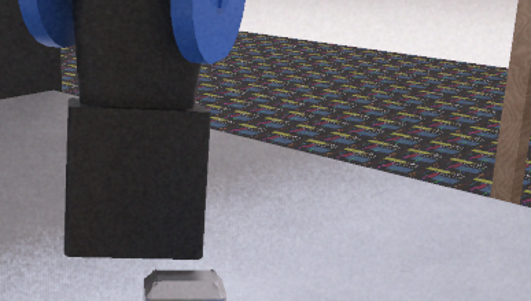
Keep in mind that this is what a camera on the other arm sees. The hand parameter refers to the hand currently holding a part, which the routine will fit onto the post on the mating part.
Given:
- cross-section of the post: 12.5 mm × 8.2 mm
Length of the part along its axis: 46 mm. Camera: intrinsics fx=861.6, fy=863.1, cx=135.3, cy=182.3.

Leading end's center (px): (130, 245)
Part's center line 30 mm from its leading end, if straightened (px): (131, 62)
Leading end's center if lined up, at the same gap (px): (184, 265)
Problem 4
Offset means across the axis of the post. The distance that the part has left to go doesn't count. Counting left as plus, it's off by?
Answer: 8.7 mm
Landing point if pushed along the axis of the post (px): (130, 254)
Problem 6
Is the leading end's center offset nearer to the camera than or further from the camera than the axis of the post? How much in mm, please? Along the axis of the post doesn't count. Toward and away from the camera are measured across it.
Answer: Further, 7.9 mm
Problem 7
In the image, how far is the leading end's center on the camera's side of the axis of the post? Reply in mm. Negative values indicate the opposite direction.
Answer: -7.9
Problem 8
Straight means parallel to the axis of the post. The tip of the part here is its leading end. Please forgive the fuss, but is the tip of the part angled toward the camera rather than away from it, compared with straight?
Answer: Yes
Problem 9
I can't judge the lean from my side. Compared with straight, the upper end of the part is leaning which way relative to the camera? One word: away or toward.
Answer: away
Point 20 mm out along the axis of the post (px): (188, 151)
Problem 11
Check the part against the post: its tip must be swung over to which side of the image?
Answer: Right
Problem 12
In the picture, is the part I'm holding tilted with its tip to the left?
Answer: Yes
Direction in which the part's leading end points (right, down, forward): [-0.04, 0.98, 0.17]
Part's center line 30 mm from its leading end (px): (138, 60)
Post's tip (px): (184, 275)
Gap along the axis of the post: 1.7 mm
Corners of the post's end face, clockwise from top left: (152, 268), (214, 268), (218, 283), (153, 283)
